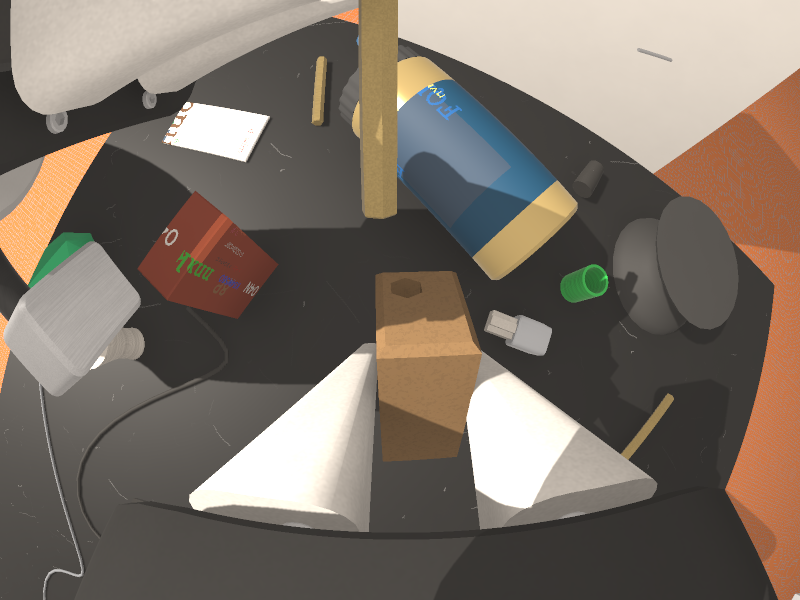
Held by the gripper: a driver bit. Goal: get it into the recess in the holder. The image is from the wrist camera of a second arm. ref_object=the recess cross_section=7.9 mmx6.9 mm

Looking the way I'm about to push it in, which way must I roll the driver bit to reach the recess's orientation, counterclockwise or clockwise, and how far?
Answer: Clockwise, 11°.
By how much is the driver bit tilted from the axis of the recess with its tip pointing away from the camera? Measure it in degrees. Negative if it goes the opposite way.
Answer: -5
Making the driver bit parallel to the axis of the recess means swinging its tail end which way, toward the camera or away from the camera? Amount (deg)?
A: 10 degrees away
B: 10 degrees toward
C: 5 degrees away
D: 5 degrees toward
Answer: D
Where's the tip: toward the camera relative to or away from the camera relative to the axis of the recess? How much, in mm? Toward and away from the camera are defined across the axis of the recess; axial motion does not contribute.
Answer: Away, 0.8 mm
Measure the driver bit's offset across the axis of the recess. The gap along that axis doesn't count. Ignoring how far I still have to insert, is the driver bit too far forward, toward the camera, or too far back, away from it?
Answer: It's too far back.
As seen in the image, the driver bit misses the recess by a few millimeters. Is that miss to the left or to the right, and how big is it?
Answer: To the left, 5.7 mm
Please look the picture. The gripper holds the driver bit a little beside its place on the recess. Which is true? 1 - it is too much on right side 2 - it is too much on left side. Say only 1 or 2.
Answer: 2
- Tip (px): [379, 213]
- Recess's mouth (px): [406, 287]
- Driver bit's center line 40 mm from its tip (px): [377, 11]
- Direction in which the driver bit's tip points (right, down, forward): [-0.01, 0.85, 0.53]
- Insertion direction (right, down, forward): [-0.01, 0.81, 0.59]
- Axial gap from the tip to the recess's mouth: 17.7 mm
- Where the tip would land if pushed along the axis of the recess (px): [381, 285]
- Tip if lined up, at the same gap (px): [407, 215]
